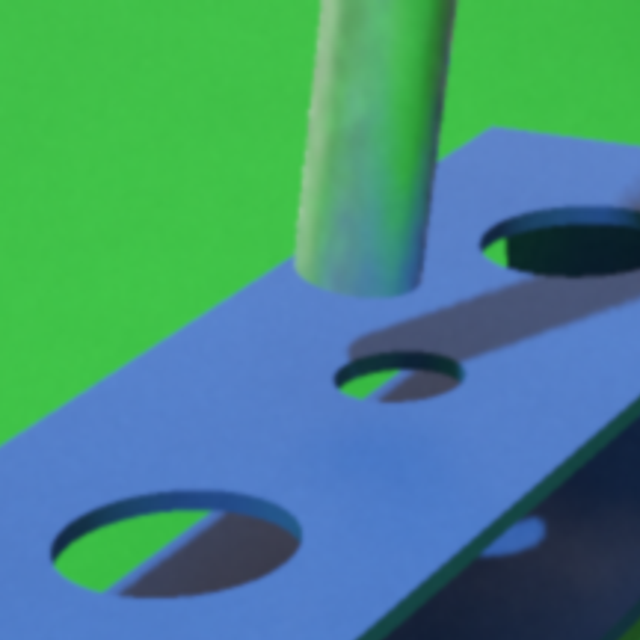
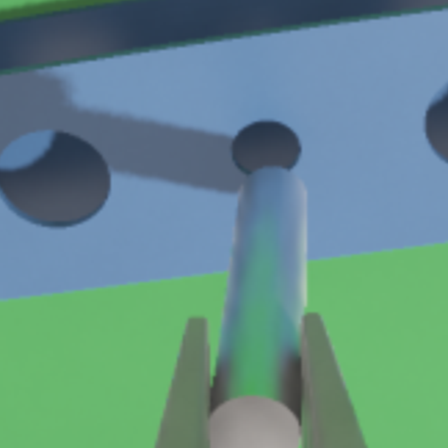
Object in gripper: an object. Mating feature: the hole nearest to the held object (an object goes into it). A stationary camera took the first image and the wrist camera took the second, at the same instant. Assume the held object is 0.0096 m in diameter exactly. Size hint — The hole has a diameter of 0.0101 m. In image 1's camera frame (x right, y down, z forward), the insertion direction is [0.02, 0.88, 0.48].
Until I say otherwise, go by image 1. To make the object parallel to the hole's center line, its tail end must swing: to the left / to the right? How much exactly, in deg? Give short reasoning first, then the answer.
Tip at (358, 271)
10 mm back along its center line: (372, 146)
If it were straight, that would be at (349, 143)
The difference has a component of 22.9 px to the right
At about 13.65 px/mm, that's 22.9 / 13.65 = 1.7 mm
Its tail end leans asin(1.7 / 10) = 10° that way, so its tip points to the left
Final answer: 10 degrees left
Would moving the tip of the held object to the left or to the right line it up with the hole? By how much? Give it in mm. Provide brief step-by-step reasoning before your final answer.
Tip at (358, 271), hole at (399, 376)
Gap along the axis ≈ 8.1 mm
Pushed straight in, it lands at (364, 372)
Its miss has a component of 34.6 px to the left
Scale that way ≈ 13.19 px/mm
Offset = 34.6 / 13.19 = 2.6 mm
Final answer: 2.6 mm right
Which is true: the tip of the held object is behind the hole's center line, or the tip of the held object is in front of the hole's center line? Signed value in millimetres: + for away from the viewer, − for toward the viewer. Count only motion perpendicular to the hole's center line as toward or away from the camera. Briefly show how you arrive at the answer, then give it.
Image 1: tip at (358, 271), hole at (399, 376)
Image 2: tip at (273, 198), hole at (266, 150)
Let g be the gap along the axis, d the offset away from image 1's camera, and s the offset to the right in image 1
s ≈ -2.6 mm
In image 1 it looks 8.0 mm out along the axis: 0.92 g + 0.38 d = 8.0
In image 2 it looks 0.6 mm across the axis (right is positive): -0.81 d - 0.58 s = 0.6
Solving: g = 8.2 mm, d = 1.1 mm
Final answer: 1.1
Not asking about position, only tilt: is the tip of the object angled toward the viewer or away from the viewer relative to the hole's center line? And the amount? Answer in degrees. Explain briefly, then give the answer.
If it were straight, the object would be seen about 69° from end-on
It's seen about 67° from end-on
Its tail end leans 69 - 67 = 2° toward the viewer, so its tip points away from the viewer
Final answer: 2 degrees away
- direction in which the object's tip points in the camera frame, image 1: [-0.15, 0.85, 0.50]
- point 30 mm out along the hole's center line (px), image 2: (273, 278)
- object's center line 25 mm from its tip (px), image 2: (266, 285)
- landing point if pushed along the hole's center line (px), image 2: (270, 166)
